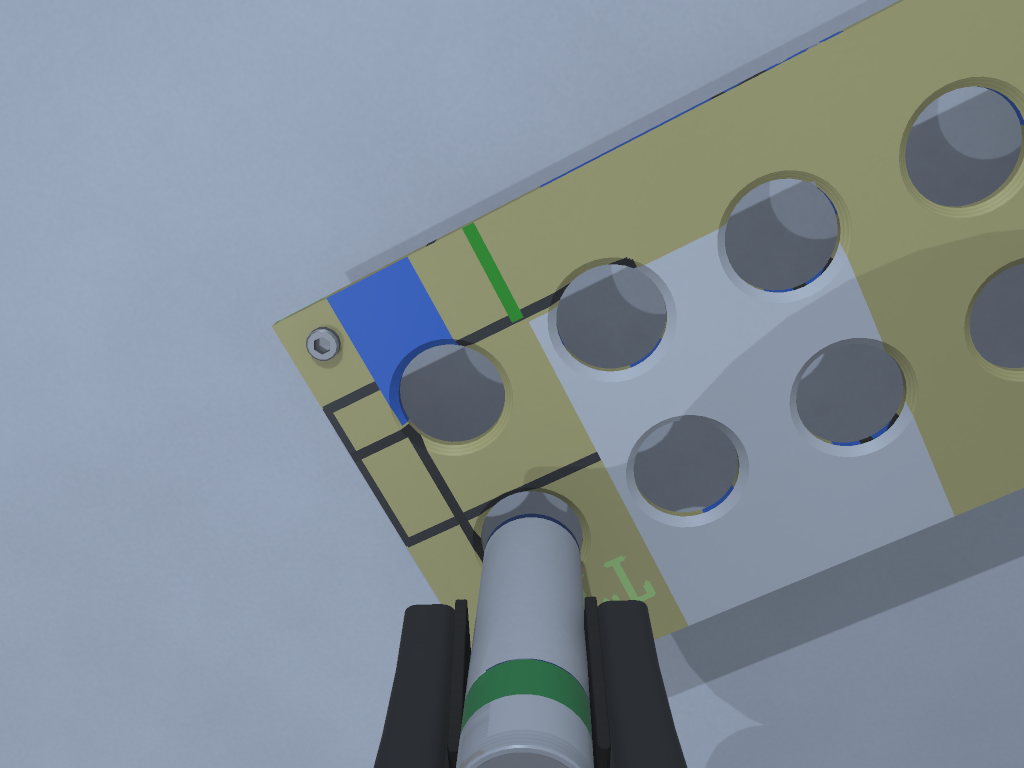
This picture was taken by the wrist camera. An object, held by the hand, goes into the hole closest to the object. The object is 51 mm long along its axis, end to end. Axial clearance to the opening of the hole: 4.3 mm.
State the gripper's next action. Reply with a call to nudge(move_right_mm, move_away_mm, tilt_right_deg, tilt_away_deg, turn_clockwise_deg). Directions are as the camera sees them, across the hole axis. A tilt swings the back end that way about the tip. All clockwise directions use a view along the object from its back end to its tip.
nudge(-0.2, -0.1, 0, 0, 0)

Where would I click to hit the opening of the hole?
(531, 541)

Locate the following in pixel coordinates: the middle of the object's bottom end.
(532, 555)

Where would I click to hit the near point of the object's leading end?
(534, 512)

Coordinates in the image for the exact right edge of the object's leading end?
(580, 558)

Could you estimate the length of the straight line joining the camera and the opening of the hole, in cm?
14.7 cm

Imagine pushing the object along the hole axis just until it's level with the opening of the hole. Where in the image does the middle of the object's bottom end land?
(532, 541)
